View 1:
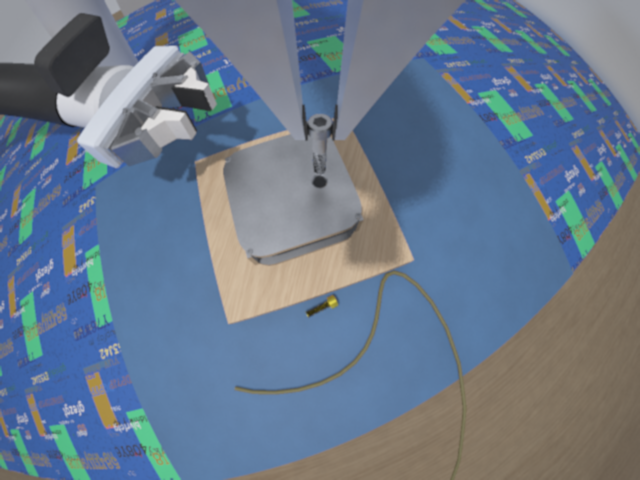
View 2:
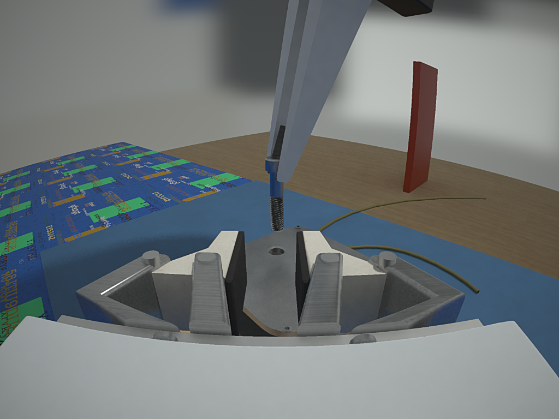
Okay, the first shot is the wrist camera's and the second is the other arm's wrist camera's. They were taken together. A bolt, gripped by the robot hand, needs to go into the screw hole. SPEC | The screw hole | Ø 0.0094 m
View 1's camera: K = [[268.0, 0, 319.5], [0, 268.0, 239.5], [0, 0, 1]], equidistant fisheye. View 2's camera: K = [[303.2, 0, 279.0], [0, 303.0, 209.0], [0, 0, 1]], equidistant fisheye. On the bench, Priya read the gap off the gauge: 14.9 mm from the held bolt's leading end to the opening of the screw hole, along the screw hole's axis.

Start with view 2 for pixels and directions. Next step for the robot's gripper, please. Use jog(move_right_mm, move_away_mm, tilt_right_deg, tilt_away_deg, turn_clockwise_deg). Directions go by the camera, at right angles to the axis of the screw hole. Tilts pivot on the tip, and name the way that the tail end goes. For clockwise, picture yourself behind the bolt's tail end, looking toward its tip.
jog(-0.5, 0.0, 0, 0, 0)
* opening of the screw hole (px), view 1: [319, 180]
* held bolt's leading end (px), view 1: [319, 169]
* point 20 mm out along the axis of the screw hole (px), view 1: [319, 164]
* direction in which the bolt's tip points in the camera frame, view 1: [-0.01, 0.29, 0.96]
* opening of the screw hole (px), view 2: [276, 250]
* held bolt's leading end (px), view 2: [277, 229]
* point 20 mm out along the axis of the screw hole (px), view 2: [276, 221]
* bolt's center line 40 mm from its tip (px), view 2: [276, 164]
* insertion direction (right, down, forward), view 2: [0.01, 0.92, 0.39]
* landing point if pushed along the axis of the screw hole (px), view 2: [277, 250]
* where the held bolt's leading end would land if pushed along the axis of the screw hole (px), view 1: [319, 181]
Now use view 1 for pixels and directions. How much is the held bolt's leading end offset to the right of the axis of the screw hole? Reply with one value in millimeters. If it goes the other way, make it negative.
0
